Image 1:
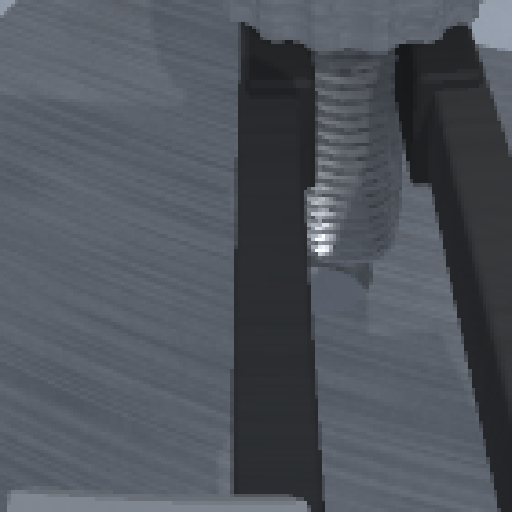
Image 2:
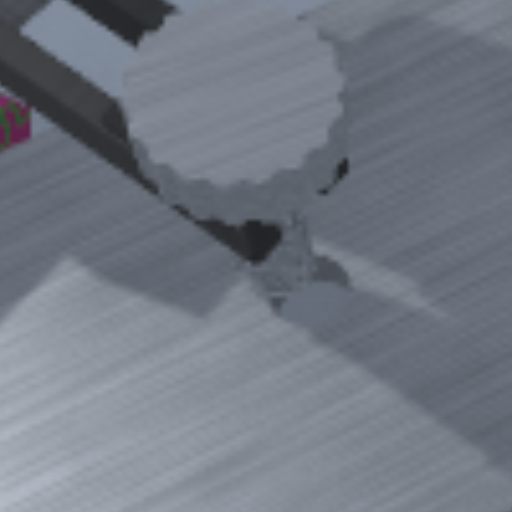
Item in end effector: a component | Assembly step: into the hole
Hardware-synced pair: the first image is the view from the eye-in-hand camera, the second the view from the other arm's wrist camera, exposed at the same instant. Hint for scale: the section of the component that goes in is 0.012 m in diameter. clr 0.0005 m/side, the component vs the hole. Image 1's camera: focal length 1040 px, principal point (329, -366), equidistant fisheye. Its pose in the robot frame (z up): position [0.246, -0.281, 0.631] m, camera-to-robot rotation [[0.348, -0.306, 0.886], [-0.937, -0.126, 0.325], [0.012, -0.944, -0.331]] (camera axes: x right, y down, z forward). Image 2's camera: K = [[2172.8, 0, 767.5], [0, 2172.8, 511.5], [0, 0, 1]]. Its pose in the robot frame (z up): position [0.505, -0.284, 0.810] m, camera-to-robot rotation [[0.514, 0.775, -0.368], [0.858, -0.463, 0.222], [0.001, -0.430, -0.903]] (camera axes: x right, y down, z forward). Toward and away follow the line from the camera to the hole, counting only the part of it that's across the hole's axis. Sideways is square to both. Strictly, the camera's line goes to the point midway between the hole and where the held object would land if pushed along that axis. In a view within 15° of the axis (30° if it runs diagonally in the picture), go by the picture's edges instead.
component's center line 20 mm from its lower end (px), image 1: (348, 102)
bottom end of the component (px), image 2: (275, 263)
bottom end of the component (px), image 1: (346, 232)
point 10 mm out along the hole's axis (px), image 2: (296, 255)
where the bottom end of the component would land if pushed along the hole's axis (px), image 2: (289, 299)
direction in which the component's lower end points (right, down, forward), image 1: [0.00, 0.97, 0.23]
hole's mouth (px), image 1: (319, 272)
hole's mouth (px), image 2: (309, 290)
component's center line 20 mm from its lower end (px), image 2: (259, 196)
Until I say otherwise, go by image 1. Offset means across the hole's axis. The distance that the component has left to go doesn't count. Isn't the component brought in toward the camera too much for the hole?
Yes
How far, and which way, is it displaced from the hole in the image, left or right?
3.1 mm right
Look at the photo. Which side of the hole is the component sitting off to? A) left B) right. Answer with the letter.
B
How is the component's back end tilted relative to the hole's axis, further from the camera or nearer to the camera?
further
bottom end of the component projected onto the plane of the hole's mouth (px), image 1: (344, 281)
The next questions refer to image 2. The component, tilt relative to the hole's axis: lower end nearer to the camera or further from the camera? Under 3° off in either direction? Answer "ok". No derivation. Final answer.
further
